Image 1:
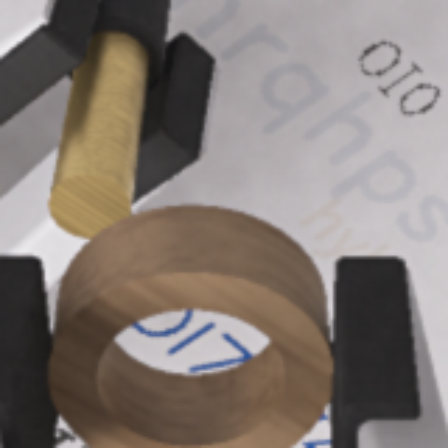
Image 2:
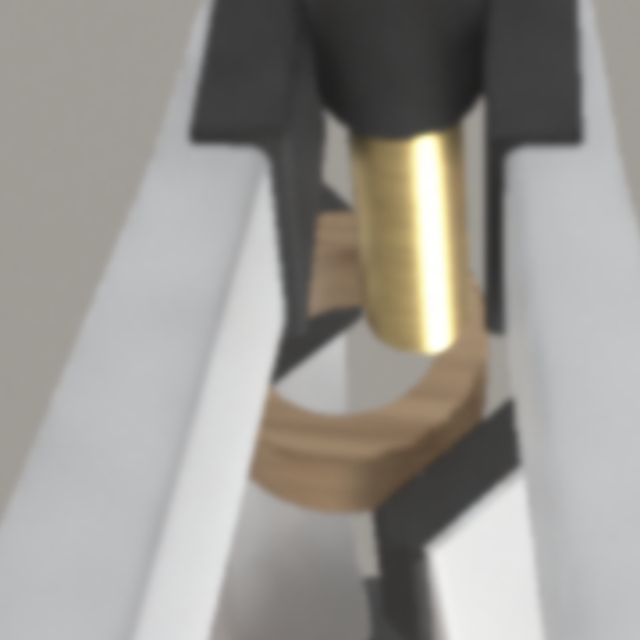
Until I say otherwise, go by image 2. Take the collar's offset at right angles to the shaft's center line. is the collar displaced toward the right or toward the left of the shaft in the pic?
toward the left

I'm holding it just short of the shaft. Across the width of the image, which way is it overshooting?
To the left.

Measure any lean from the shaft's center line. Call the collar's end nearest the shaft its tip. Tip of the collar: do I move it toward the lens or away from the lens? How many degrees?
Away from the lens, 1.8°

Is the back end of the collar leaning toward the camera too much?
No

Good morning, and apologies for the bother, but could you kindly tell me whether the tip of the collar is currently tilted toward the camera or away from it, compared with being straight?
Toward

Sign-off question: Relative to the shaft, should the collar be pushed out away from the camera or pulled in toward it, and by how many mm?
In toward the camera, 10.6 mm

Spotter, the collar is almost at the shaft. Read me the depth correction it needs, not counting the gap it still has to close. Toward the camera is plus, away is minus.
+10.6 mm
